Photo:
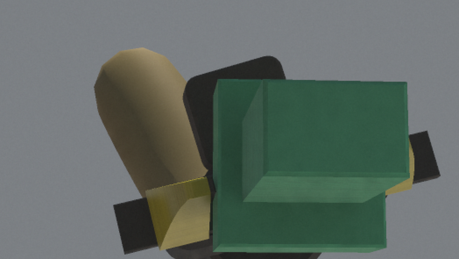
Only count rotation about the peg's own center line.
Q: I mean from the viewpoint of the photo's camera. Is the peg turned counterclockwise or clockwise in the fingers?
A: Clockwise
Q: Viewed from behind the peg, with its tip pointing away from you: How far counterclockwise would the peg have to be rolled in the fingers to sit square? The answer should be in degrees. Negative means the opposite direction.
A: -14.0
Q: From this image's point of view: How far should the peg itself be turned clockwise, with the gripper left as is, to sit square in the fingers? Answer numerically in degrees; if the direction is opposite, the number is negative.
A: -14.0
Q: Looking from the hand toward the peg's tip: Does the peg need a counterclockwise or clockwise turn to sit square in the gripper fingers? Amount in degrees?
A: 14.0 degrees clockwise
